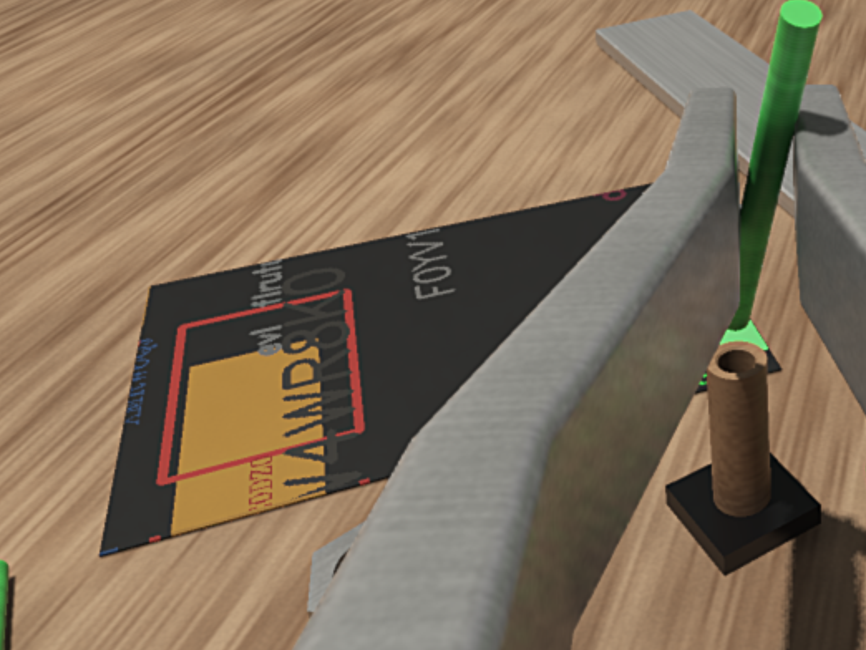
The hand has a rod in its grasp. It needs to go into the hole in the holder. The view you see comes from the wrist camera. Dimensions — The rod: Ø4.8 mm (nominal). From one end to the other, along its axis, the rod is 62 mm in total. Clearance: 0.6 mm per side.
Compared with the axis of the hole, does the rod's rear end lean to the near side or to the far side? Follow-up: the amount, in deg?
Near side, 21°
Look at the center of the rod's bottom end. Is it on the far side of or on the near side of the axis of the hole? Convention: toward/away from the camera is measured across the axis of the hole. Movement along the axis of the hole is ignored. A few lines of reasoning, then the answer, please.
Lower end at (734, 317), hole at (736, 359)
Gap along the axis ≈ 11.2 mm
Pushed straight in, it lands at (736, 377)
Its miss has a component of 17.9 px to the near side
Scale that way ≈ 4.07 px/mm
Offset = 17.9 / 4.07 = 4.4 mm
So: Near side
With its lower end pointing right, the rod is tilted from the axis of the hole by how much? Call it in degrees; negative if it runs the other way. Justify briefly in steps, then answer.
Lower end at (734, 317)
50 mm back along its center line: (785, 85)
If it were straight, that would be at (721, 7)
The difference has a component of 58.1 px right
At about 7.81 px/mm, that's 58.1 / 7.81 = 7.4 mm
Its rear end leans asin(7.4 / 50) = 9° that way, so its lower end points left
So: -9
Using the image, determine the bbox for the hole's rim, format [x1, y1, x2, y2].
[717, 347, 755, 371]
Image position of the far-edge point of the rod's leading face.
(734, 304)
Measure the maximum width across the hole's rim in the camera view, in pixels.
38 px
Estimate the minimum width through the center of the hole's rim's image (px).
24 px
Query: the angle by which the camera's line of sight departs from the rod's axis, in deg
34°
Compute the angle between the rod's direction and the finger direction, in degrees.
70°
